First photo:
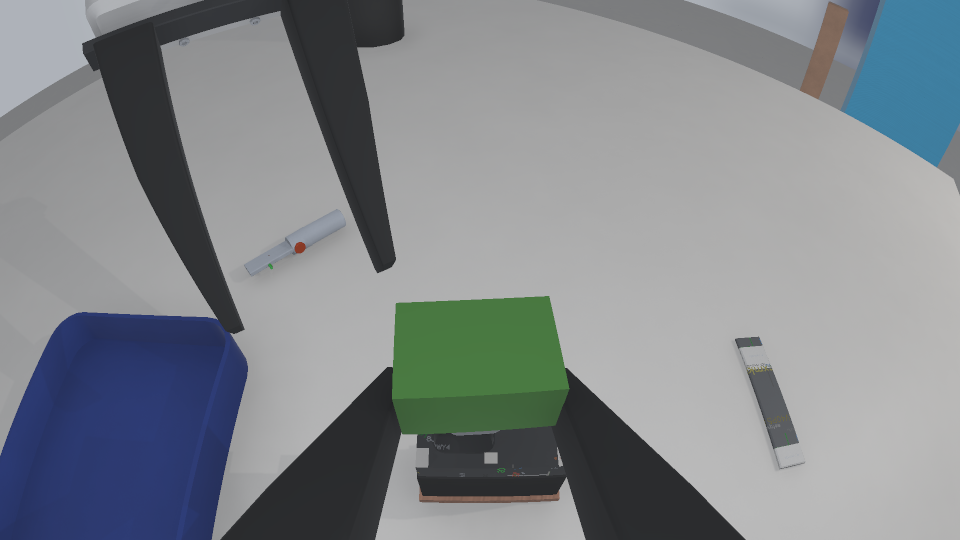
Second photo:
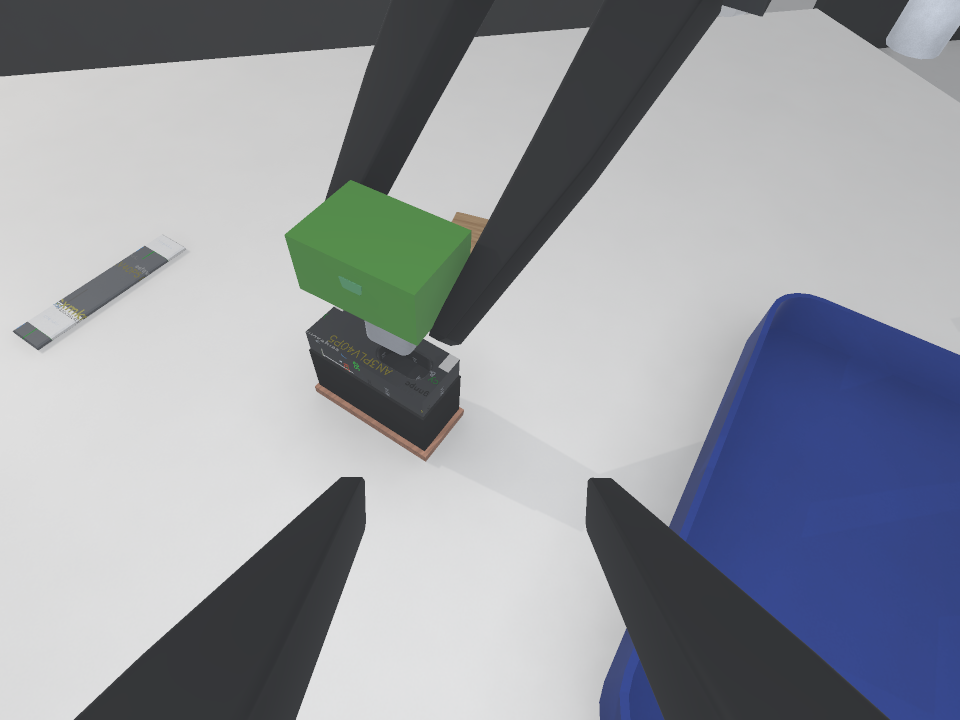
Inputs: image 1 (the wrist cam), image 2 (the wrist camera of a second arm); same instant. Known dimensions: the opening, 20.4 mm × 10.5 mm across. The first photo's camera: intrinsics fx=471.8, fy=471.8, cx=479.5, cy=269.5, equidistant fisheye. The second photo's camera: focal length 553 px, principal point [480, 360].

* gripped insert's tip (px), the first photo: [474, 424]
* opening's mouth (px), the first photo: [463, 438]
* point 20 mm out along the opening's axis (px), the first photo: [462, 412]
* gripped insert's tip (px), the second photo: [391, 339]
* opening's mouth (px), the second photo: [404, 358]
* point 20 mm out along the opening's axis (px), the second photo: [401, 321]
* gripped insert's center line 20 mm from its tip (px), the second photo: [387, 299]
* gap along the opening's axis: 9 mm
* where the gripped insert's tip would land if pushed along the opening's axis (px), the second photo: [393, 356]
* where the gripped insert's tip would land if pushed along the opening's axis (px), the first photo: [474, 434]
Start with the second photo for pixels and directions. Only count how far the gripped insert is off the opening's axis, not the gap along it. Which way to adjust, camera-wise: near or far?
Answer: Near.
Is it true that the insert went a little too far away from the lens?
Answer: Yes
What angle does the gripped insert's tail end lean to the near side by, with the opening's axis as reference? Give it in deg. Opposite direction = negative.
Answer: 0.1
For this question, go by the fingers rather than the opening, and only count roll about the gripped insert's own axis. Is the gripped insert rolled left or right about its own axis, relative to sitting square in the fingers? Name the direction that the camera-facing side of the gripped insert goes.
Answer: right
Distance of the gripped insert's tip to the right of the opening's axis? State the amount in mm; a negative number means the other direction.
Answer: -4
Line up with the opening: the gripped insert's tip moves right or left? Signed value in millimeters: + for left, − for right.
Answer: -4
